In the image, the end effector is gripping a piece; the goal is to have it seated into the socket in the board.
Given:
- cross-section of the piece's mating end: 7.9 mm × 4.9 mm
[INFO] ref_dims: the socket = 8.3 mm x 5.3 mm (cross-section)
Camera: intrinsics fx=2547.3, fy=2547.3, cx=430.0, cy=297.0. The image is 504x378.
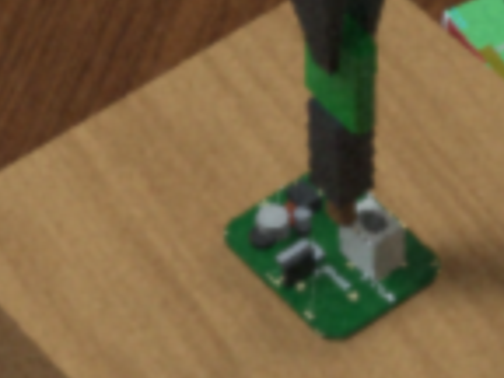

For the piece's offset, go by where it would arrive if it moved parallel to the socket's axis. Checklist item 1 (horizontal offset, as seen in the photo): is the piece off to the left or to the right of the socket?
Left
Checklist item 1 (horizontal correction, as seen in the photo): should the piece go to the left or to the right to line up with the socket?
Right
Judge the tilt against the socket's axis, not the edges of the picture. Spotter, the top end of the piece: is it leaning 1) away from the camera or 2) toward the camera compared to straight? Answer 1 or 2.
2
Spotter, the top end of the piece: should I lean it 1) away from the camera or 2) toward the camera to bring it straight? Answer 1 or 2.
1
